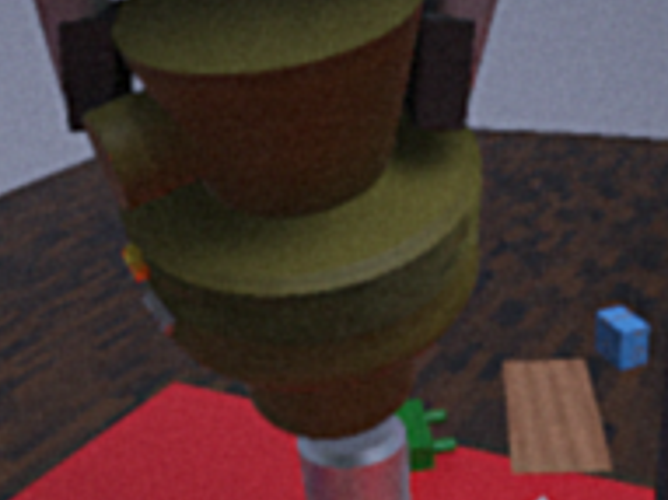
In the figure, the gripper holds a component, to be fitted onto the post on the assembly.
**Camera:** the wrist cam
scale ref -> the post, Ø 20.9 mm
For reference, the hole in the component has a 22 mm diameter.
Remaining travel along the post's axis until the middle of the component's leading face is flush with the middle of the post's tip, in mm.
12 mm
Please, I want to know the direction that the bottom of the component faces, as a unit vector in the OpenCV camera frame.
[0.18, 0.60, 0.78]
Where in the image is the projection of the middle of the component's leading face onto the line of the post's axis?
(344, 373)
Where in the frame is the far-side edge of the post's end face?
(347, 405)
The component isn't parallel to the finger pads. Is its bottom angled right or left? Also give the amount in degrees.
9° right
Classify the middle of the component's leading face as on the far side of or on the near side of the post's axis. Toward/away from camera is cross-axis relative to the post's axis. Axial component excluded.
Far side
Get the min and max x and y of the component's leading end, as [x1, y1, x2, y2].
[245, 304, 416, 441]
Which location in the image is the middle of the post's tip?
(350, 428)
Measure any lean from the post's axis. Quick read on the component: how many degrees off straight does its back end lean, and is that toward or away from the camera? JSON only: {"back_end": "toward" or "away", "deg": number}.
{"back_end": "toward", "deg": 24}
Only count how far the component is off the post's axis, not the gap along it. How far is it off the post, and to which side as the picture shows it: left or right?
2 mm to the left
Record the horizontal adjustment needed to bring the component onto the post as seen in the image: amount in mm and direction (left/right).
2 mm right
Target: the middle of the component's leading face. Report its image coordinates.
(330, 368)
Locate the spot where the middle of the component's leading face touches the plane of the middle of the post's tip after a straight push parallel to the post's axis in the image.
(337, 422)
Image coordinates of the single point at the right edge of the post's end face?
(395, 422)
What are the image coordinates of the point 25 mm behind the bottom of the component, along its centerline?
(315, 274)
